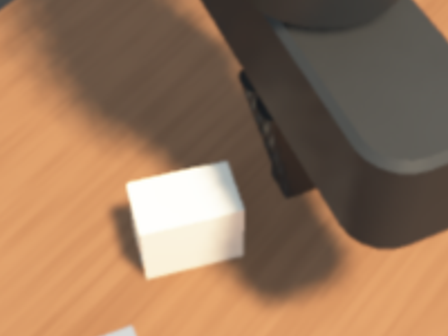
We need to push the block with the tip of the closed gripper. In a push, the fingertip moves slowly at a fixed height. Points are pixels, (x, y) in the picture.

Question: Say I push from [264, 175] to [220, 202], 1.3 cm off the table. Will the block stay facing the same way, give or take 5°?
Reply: Yes.

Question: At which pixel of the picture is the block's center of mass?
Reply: [186, 220]

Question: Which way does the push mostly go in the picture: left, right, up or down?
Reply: left
